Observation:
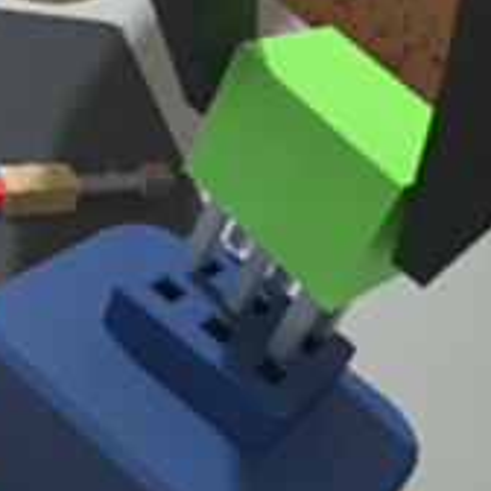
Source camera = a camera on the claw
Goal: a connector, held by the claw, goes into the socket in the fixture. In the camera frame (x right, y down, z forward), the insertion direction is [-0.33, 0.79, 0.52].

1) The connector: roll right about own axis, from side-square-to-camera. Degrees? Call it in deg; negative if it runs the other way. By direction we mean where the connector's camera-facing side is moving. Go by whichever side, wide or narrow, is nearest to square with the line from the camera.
-26
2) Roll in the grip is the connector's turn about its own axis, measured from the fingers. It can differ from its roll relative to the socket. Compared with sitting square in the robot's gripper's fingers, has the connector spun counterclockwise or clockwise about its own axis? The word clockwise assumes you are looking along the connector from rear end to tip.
clockwise
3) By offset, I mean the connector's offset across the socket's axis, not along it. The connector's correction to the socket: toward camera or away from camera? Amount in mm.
Toward camera, 5 mm.
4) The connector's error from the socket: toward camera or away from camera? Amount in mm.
Away from camera, 5 mm.
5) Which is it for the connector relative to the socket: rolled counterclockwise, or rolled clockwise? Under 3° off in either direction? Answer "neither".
clockwise
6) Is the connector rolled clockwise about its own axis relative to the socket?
yes
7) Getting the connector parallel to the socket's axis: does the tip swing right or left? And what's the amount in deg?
3° right
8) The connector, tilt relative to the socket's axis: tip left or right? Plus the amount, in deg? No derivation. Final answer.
3° left
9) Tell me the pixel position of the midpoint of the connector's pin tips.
[257, 294]
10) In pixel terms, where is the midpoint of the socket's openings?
[239, 314]
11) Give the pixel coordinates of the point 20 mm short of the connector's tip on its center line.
[299, 217]
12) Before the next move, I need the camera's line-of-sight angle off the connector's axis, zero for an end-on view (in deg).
51
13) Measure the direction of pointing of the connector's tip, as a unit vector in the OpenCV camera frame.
[-0.37, 0.76, 0.53]
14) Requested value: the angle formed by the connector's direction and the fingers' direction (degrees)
34
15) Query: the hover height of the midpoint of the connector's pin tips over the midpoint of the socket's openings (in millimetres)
2
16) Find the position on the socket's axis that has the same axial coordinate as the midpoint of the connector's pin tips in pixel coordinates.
[241, 307]
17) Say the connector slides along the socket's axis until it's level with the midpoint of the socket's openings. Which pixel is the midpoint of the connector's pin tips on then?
[254, 301]
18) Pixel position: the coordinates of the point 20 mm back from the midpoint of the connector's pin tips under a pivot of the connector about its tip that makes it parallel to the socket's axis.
[294, 213]
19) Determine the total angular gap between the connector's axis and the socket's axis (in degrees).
3
